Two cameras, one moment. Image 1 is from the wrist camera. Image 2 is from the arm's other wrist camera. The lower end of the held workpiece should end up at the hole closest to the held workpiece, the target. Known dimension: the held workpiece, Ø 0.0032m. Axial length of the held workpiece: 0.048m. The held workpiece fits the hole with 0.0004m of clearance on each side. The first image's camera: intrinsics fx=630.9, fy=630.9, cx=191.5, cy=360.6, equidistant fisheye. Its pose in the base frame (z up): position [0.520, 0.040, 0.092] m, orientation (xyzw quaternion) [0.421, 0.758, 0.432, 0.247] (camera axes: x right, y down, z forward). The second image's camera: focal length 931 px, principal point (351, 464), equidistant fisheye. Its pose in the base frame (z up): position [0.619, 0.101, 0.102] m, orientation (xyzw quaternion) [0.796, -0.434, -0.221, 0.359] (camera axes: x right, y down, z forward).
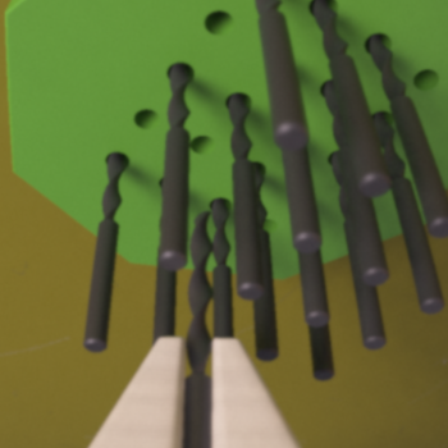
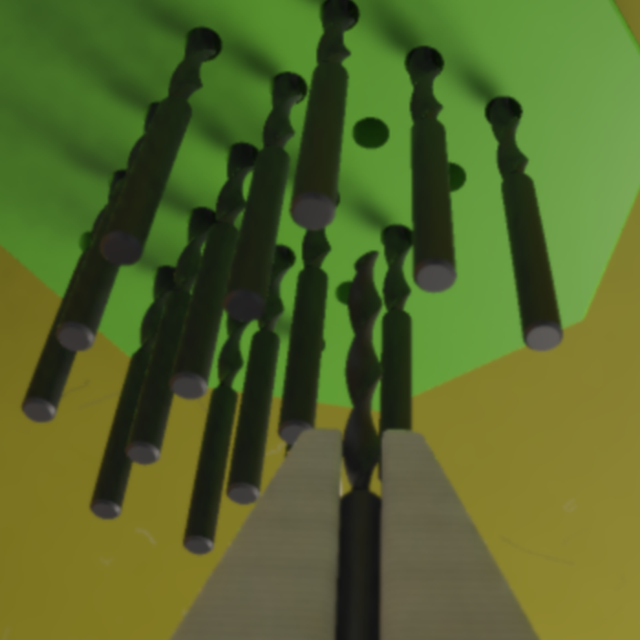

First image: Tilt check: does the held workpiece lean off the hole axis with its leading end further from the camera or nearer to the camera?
further

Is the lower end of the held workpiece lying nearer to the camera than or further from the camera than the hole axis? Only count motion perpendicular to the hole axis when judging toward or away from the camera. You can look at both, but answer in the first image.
nearer

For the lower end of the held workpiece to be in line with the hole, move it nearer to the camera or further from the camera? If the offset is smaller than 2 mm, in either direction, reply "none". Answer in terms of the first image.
further

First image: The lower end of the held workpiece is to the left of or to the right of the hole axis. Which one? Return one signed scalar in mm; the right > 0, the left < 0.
-0.1

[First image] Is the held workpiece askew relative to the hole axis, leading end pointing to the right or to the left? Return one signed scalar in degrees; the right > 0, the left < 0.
1
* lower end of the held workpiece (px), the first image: (202, 217)
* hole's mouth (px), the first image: (202, 145)
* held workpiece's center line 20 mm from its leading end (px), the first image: (199, 333)
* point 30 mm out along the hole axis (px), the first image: (202, 295)
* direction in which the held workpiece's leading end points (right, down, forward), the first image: [0.03, -0.82, 0.58]
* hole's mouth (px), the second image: (370, 133)
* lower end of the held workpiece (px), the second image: (366, 260)
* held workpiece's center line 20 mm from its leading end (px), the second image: (362, 430)
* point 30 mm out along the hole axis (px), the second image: (361, 313)
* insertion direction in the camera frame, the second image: [0.04, -0.76, 0.64]
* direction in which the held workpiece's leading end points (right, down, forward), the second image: [0.03, -0.82, 0.58]
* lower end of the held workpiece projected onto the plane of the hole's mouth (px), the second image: (371, 156)
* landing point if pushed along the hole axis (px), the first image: (202, 130)
